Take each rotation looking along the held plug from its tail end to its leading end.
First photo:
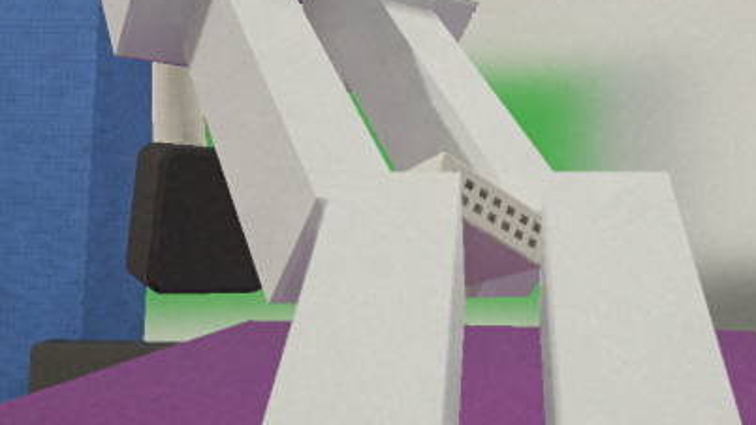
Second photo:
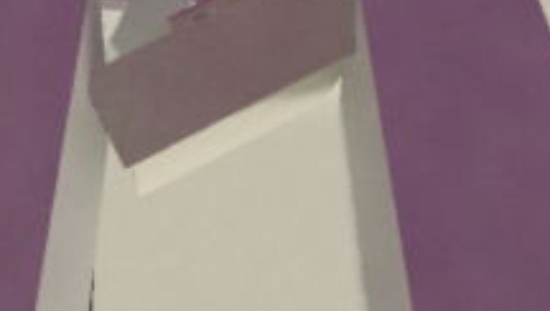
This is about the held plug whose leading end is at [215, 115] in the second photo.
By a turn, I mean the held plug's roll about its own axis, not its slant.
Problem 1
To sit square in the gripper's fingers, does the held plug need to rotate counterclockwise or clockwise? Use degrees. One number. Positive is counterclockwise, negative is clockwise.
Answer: -28
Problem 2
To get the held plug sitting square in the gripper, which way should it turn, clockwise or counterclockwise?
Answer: clockwise
